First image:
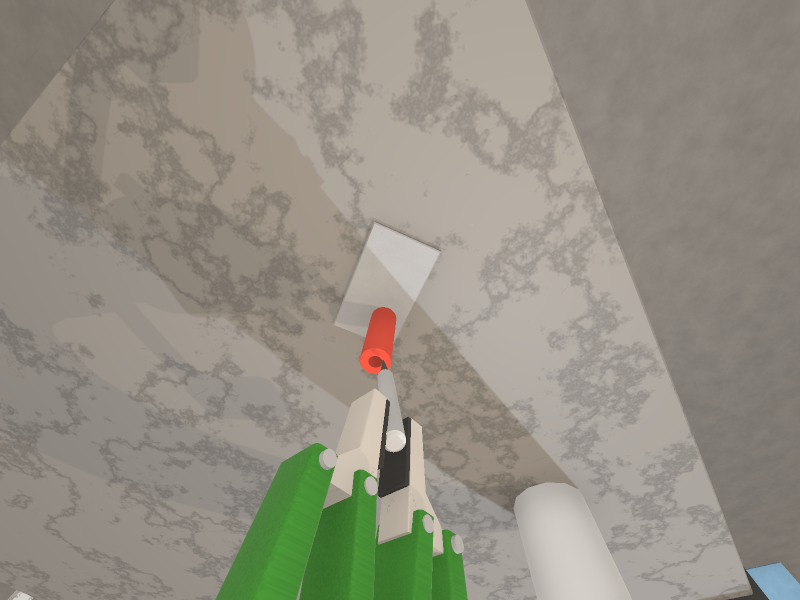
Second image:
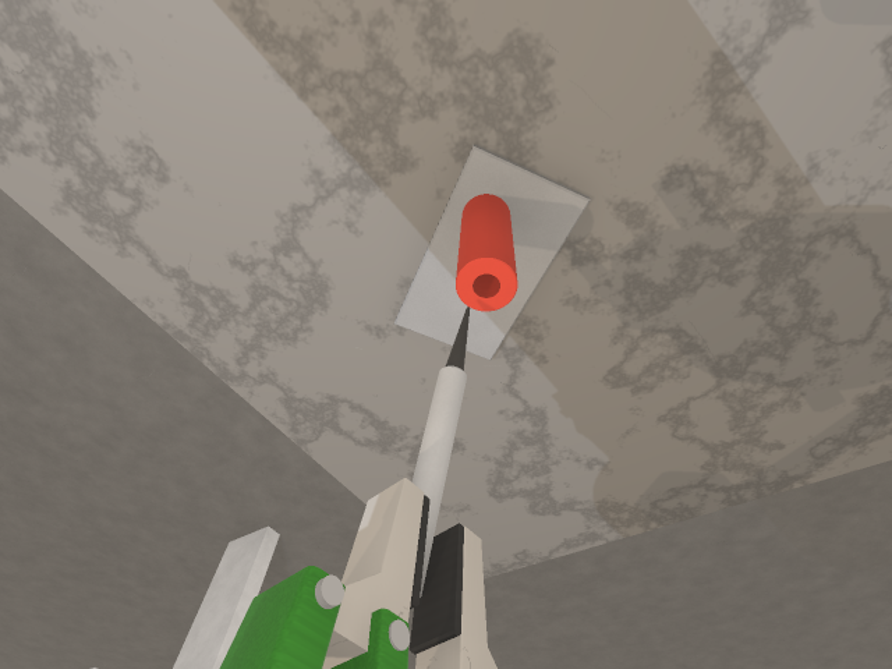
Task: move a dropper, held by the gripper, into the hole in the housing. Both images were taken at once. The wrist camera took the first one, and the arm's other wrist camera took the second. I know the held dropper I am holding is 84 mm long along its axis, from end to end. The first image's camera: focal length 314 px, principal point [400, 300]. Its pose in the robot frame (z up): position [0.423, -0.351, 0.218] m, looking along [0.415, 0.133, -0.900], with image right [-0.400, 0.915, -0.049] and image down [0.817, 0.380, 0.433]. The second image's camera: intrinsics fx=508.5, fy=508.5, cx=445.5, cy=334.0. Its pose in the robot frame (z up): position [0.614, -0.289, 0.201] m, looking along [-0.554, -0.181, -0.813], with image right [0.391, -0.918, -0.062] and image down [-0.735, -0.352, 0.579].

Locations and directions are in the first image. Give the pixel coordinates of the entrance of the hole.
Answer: [375, 361]

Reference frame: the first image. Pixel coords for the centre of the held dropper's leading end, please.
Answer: [383, 360]

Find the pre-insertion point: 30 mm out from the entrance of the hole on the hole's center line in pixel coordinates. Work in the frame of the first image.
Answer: [368, 396]

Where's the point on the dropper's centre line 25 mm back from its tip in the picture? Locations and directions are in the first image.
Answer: [385, 376]

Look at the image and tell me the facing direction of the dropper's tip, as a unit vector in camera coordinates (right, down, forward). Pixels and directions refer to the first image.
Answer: [-0.10, -0.14, 0.99]

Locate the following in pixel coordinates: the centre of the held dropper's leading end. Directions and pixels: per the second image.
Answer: [468, 308]

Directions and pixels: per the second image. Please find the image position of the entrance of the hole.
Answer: [486, 286]

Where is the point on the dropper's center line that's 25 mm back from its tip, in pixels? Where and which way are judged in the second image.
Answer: [453, 374]

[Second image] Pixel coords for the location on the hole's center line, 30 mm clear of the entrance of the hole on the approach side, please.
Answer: [486, 342]

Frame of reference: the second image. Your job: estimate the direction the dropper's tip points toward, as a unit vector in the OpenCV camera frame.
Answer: [0.20, -0.79, 0.58]

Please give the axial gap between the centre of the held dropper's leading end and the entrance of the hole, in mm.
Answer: 5.4

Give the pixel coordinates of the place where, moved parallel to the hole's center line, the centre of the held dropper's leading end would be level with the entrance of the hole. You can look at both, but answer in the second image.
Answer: [468, 299]

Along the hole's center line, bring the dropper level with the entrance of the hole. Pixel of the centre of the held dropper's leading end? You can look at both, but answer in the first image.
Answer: [384, 355]

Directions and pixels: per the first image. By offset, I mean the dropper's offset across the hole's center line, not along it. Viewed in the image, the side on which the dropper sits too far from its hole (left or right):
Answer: Right

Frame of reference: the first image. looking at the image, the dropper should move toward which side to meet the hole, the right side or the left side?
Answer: the left side

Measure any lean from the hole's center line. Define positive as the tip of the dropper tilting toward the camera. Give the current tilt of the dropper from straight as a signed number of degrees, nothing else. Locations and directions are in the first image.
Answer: -19

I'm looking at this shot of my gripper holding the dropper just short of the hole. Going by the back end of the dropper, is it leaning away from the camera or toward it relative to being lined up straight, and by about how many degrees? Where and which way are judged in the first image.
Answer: Toward the camera, 19°

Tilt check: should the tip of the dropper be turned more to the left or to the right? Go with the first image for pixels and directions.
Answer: right

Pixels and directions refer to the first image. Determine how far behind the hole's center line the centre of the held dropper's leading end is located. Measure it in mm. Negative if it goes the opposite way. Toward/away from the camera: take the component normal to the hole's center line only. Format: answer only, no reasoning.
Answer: -5.8

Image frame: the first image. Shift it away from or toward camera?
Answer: Away

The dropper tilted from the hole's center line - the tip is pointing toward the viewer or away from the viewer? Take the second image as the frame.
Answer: toward

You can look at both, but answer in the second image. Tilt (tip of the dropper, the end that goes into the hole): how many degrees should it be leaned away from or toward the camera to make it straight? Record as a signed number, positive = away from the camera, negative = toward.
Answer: 18°
